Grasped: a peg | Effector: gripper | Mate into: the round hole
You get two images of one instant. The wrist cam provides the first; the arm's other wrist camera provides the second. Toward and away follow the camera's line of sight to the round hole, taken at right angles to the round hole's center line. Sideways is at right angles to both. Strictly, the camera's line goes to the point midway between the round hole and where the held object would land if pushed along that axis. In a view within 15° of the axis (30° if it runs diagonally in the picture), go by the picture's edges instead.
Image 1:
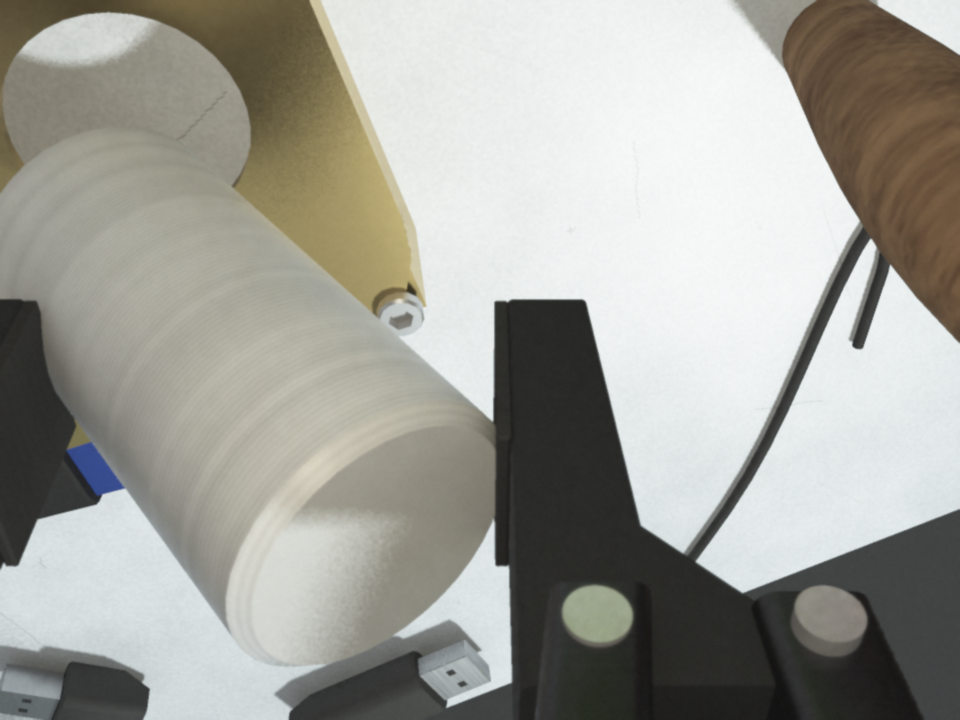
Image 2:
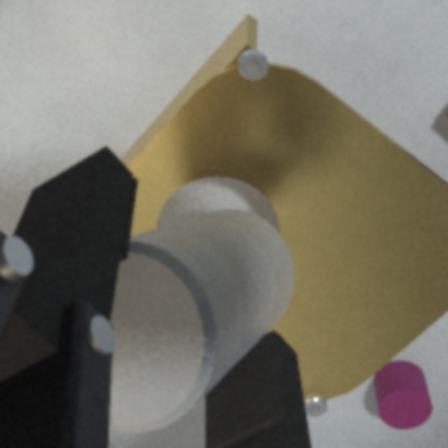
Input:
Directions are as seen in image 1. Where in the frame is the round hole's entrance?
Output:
(128, 129)
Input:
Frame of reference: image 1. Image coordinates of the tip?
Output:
(103, 236)
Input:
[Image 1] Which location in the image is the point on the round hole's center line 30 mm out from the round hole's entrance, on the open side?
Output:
(91, 270)
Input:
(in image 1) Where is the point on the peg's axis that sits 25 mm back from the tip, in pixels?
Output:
(208, 353)
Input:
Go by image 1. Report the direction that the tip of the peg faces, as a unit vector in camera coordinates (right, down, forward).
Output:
[-0.62, -0.53, 0.58]
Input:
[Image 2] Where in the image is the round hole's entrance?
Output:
(218, 230)
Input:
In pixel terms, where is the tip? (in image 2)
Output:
(233, 272)
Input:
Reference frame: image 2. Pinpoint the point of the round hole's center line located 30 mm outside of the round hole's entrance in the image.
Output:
(210, 316)
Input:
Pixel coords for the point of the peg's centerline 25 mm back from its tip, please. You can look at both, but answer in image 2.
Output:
(195, 295)
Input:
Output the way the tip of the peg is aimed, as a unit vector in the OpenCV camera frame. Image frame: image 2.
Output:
[0.27, 0.11, 0.96]
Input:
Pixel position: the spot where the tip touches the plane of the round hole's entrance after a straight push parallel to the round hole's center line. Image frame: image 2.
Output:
(236, 226)
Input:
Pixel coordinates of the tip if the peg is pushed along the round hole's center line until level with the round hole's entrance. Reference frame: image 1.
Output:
(123, 160)
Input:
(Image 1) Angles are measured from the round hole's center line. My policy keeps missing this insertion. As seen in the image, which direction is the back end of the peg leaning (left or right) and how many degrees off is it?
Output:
Right, 29 degrees
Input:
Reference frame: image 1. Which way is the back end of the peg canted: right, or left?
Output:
It's canted right.
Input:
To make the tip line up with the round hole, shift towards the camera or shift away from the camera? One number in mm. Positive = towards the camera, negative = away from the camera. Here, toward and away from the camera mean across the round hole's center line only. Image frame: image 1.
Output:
+4.4
